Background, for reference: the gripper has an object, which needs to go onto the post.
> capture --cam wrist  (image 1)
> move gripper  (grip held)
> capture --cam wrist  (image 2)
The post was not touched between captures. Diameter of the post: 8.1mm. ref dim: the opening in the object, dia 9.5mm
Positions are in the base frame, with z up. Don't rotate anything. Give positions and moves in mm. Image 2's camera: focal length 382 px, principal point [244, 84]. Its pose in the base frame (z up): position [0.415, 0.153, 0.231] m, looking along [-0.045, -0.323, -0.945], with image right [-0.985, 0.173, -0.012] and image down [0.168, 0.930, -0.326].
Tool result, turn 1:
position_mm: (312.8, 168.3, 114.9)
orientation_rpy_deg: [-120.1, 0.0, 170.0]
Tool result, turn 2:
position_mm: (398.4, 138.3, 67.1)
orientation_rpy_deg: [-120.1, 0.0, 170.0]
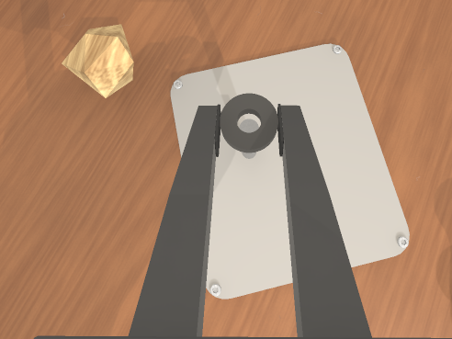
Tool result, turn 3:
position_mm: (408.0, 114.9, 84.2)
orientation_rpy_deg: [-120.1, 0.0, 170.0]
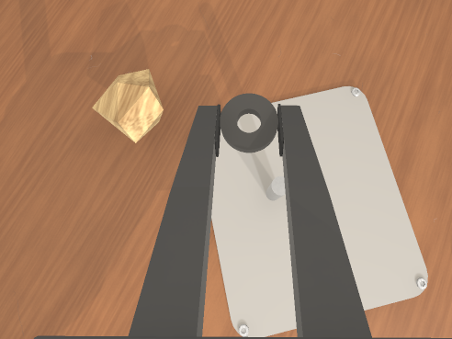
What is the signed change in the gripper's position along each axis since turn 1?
(95.2, -53.4, -30.7)
